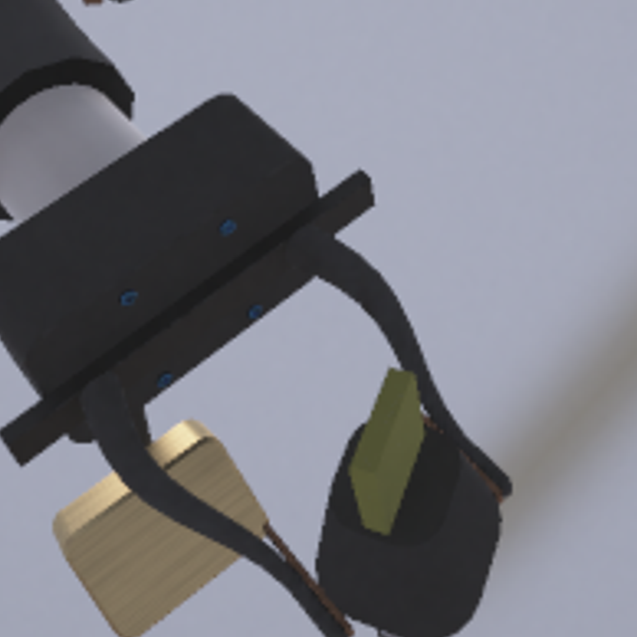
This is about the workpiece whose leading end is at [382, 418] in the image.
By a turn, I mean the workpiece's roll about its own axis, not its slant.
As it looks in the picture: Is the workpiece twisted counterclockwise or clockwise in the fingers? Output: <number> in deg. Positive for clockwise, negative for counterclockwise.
-29
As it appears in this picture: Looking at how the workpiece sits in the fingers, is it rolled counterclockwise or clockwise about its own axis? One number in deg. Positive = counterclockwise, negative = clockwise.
29
